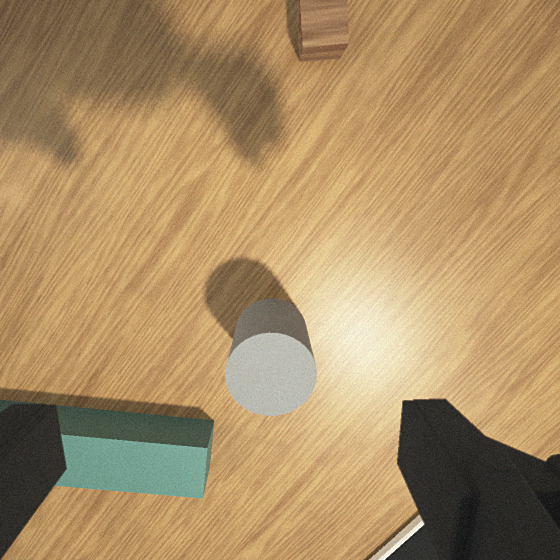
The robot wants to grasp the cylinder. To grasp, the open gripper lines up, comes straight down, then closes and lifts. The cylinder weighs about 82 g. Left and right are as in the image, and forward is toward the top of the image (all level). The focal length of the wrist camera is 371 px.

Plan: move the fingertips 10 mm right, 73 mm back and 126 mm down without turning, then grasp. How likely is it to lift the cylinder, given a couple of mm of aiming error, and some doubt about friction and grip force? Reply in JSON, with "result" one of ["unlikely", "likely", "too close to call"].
{"result": "unlikely"}

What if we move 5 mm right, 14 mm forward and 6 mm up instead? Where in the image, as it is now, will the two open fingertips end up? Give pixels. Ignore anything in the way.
(58, 396) and (435, 391)
